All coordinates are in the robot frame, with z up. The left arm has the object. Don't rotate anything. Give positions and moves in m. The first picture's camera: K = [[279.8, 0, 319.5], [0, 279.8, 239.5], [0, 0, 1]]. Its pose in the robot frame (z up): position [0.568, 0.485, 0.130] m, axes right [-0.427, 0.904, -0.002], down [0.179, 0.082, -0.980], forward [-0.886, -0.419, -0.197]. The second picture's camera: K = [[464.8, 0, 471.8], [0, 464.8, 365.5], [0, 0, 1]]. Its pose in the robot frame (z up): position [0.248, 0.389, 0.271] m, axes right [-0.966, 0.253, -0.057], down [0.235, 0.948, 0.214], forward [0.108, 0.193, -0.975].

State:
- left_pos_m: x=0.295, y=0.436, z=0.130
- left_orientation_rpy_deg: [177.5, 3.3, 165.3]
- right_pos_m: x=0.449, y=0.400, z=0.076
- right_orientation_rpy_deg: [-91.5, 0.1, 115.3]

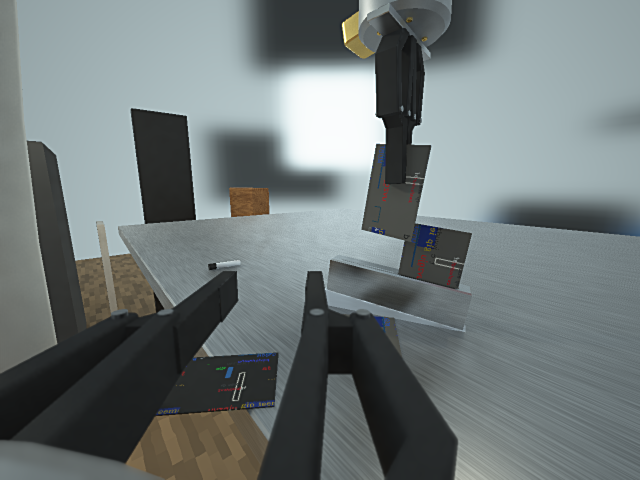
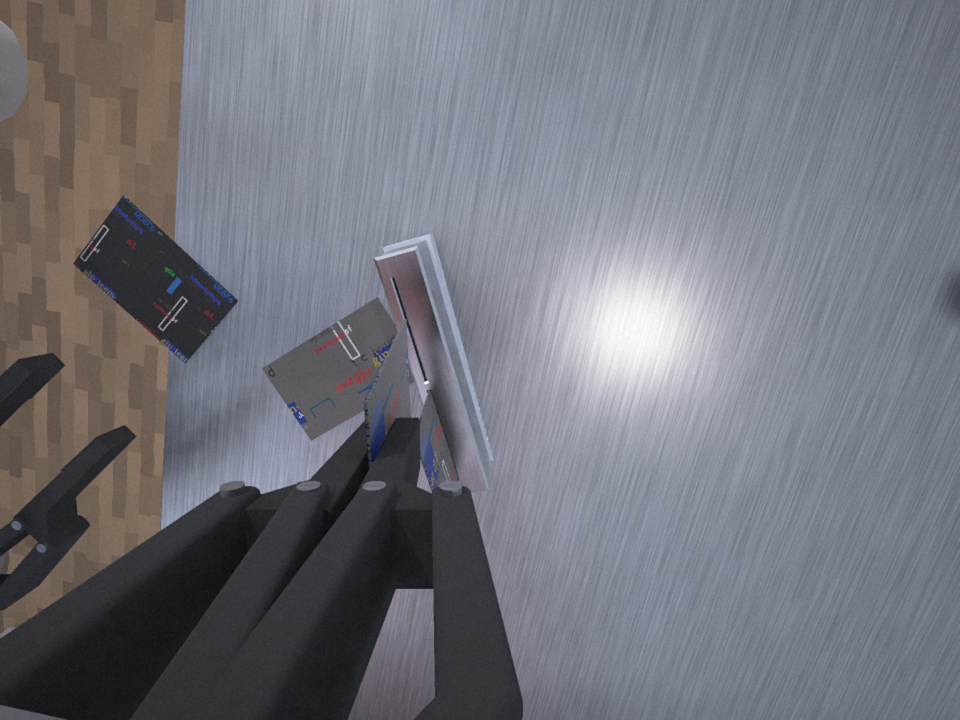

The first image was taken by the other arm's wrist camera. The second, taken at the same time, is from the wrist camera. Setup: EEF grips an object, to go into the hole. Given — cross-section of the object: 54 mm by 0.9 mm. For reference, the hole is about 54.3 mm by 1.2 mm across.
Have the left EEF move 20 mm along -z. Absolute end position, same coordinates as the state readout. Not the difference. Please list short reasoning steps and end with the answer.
Now at x=0.295, y=0.436, z=0.130
Move by x=0.000, y=0.000, z=-0.020
x: 0.295 + 0.000 = 0.295
y: 0.436 + 0.000 = 0.436
z: 0.130 - 0.020 = 0.110
Final answer: x=0.295, y=0.436, z=0.110
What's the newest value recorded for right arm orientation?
[-91.5, 0.1, 115.3]
